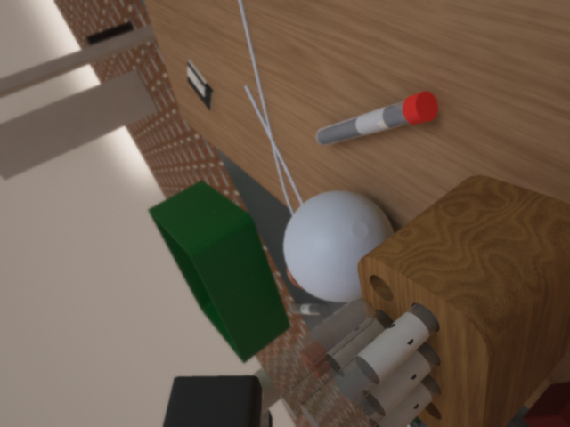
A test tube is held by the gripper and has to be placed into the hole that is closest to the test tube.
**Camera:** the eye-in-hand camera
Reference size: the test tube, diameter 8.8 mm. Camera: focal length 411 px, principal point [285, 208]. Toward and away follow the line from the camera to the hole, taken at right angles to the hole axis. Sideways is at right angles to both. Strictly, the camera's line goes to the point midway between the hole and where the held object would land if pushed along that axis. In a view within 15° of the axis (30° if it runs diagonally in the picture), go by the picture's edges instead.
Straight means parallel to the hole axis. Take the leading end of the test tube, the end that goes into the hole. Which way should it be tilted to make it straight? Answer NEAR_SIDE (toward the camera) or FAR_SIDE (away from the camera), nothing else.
NEAR_SIDE
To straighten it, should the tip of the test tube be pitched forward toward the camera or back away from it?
The tip should be pitched forward toward the camera.
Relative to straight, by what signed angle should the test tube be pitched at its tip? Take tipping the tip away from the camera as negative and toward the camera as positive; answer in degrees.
+8°
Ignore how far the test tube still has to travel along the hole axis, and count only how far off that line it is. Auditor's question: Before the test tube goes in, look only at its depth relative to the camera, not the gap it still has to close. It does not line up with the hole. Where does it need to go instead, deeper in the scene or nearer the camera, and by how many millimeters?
Deeper in the scene, 2 mm
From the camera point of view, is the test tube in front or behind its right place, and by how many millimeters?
In front, 2 mm
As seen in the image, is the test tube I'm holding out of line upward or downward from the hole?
downward
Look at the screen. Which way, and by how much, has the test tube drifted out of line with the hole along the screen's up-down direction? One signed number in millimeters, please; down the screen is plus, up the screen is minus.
+2 mm
